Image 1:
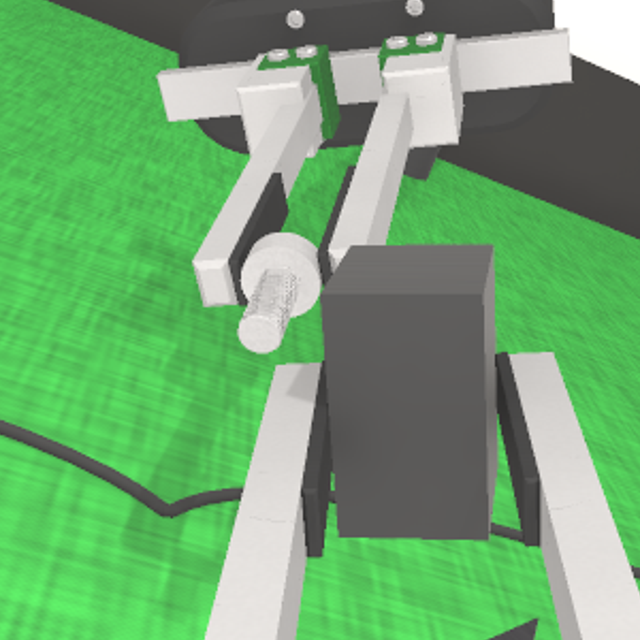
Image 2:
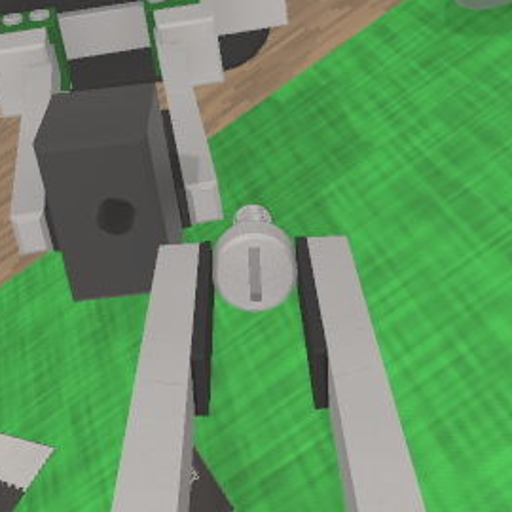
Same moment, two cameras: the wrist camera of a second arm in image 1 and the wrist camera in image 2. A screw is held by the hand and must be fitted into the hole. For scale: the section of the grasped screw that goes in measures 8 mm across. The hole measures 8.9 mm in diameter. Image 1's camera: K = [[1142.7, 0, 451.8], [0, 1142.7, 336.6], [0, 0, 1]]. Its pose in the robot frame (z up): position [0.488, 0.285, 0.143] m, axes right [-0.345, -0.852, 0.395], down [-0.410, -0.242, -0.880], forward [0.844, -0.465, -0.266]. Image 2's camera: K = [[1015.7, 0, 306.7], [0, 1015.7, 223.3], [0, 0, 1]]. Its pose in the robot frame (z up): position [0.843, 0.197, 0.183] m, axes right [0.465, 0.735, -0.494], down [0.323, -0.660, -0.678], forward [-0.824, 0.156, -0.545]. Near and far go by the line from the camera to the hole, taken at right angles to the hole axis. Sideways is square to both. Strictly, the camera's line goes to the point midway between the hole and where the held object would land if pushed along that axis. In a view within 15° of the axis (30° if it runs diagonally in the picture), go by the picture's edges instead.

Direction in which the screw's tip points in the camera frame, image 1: [-0.06, 0.51, -0.86]
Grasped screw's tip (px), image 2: [252, 222]
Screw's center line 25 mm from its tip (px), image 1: [285, 270]
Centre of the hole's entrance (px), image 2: [115, 216]
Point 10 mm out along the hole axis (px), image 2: [110, 241]
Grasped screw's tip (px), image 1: [259, 335]
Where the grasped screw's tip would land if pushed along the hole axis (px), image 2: [251, 205]
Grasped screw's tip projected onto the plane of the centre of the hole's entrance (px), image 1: [249, 349]
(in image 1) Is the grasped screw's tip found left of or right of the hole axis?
Left
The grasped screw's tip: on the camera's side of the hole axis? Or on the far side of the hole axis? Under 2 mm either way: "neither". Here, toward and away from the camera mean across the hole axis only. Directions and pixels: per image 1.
Far side
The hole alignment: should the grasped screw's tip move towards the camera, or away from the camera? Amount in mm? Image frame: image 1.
Towards, 14.7 mm
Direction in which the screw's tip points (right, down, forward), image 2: [-0.07, -0.35, 0.93]
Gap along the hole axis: 7.0 mm
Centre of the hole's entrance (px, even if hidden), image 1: [415, 345]
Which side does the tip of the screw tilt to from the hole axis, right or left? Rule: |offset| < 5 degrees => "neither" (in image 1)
Right
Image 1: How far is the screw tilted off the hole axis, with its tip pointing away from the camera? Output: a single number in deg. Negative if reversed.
8
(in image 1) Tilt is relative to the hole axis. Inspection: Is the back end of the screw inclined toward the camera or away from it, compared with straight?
The back end is inclined 8° toward the camera.
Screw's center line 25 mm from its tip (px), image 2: [254, 270]
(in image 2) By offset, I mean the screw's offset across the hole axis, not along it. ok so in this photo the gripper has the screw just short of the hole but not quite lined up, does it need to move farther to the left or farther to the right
farther to the left
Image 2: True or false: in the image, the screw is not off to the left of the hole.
True
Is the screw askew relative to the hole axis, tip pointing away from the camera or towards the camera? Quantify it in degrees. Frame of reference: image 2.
Away, 10 degrees
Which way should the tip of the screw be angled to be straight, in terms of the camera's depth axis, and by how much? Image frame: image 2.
Toward the camera, 10°
